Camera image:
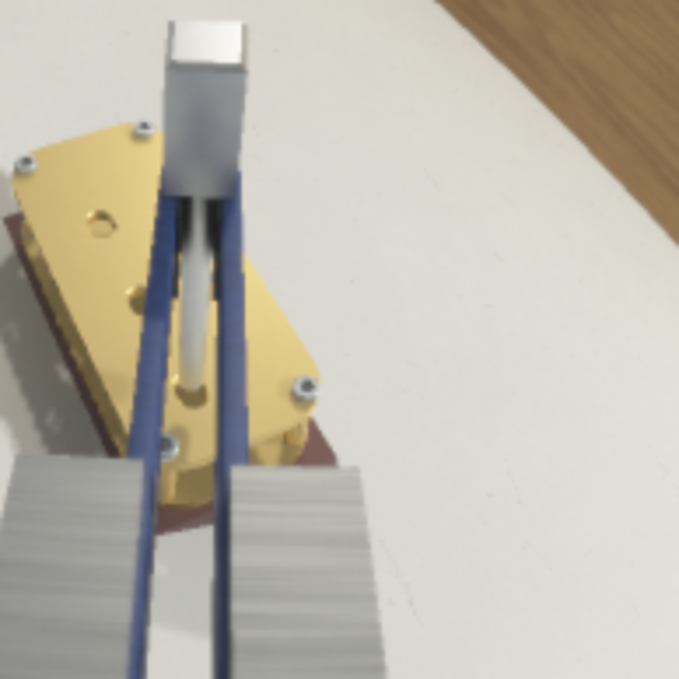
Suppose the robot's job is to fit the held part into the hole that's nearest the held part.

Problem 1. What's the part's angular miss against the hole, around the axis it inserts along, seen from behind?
27 degrees clockwise
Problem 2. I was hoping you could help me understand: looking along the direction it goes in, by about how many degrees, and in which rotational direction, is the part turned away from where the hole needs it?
27° clockwise
